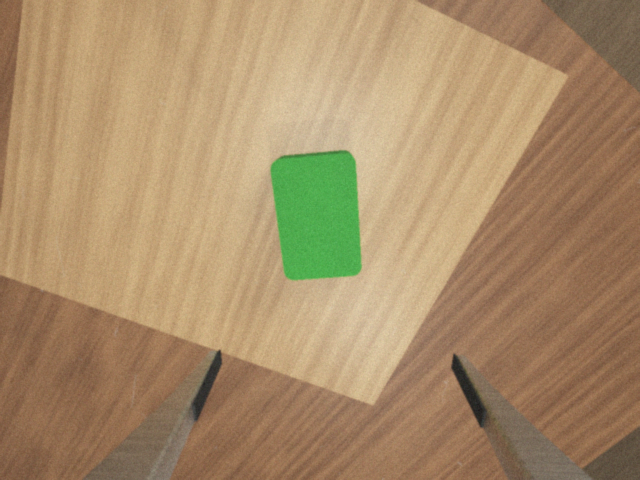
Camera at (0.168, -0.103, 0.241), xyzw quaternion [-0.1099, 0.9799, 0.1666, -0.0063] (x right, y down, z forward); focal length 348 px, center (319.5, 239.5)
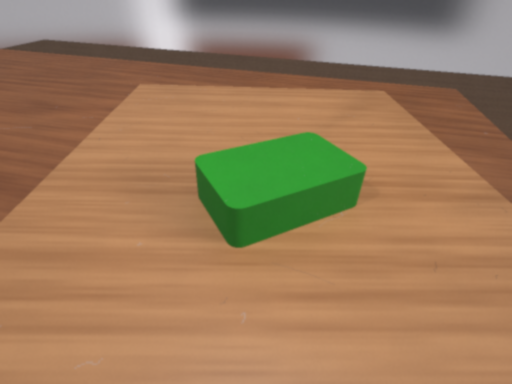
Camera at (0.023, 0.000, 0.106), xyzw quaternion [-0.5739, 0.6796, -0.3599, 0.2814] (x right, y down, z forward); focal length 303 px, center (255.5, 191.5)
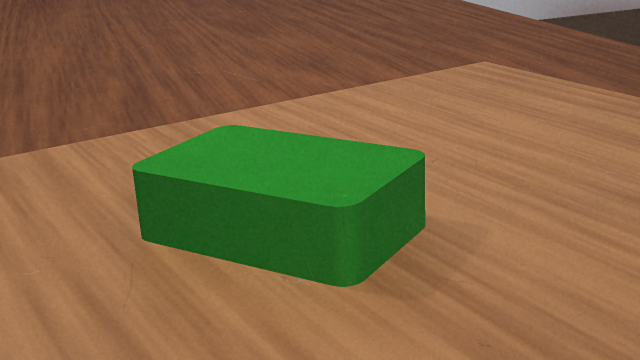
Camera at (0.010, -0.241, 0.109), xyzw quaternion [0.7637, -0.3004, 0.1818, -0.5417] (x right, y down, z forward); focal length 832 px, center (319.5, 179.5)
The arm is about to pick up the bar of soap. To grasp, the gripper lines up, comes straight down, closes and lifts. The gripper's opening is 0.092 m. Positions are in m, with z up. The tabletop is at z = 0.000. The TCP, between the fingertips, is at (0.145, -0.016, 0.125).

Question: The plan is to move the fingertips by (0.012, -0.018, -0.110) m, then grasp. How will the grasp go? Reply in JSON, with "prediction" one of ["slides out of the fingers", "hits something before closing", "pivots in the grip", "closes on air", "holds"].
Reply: {"prediction": "holds"}
